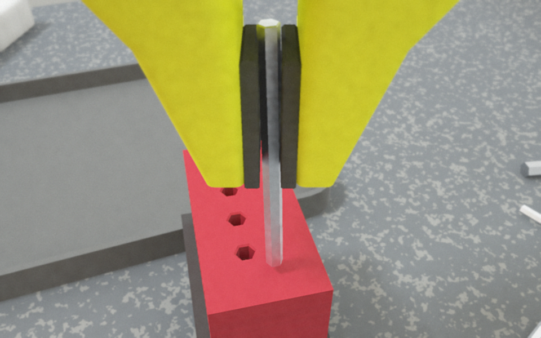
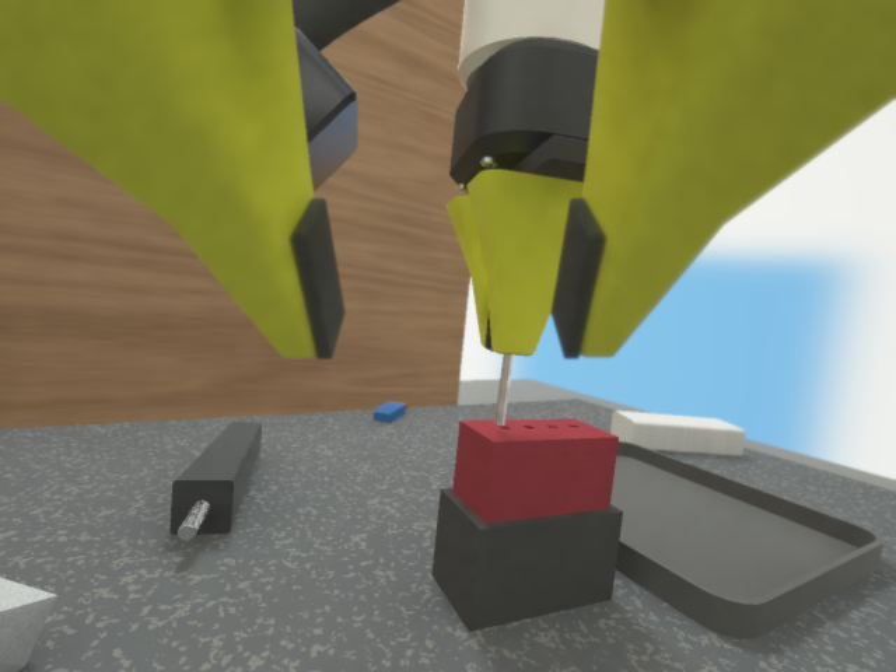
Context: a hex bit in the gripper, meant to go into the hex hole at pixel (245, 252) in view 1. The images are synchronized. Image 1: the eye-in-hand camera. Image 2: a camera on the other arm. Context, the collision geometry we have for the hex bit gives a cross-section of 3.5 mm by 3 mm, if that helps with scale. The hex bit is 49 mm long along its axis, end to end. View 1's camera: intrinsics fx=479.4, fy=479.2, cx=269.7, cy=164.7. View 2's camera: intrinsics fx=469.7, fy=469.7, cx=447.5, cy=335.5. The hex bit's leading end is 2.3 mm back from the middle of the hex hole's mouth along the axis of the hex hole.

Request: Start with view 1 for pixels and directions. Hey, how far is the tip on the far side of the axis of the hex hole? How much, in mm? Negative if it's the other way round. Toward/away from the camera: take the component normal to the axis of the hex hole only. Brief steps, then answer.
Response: View 1: tip at (274, 261), hex hole at (245, 252)
View 2: tip at (499, 425), hex hole at (505, 427)
Let g be the gap along the axis, d the offset away from view 1's camera, and s the offset to the right in view 1
s ≈ 5.9 mm
In view 1 it looks -2.2 mm out along the axis: 0.65 g + 0.76 d - 0.03 s = -2.2
In view 2 it looks 0.4 mm out along the axis: 0.97 g + 0.09 d - 0.23 s = 0.4
Solving: g = 2.2 mm, d = -4.6 mm
Answer: -4.6

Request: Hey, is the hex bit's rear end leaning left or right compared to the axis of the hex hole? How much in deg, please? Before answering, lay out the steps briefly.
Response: Tip at (274, 261)
30 mm back along its center line: (271, 137)
If it were straight, that would be at (275, 140)
The difference has a component of 3.9 px left
At about 6.17 px/mm, that's 3.9 / 6.17 = 0.6 mm
Its rear end leans asin(0.6 / 30) = 1° that way, so its tip points right
Answer: Left, 1°

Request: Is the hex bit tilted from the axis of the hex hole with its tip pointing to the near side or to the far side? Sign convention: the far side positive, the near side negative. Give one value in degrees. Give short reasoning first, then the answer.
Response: If it were straight, the hex bit would be seen about 40° from end-on
It's seen about 41° from end-on
Its rear end leans 41 - 40 = 1° to the far side, so its tip points to the near side
Answer: -1

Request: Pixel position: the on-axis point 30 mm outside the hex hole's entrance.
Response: (239, 136)

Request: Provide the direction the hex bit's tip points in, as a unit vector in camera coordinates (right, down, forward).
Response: [0.02, 0.80, 0.61]

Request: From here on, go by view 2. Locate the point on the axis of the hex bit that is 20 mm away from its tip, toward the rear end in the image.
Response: (506, 367)

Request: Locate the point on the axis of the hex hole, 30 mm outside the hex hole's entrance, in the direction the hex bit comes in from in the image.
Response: (514, 343)

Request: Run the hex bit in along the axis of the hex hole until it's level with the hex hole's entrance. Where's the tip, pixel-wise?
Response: (498, 431)

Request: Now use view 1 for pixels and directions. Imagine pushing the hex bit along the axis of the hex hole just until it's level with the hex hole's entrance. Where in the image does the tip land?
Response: (274, 268)

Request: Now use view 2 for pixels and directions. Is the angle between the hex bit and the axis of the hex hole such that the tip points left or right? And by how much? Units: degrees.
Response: Left, 1°
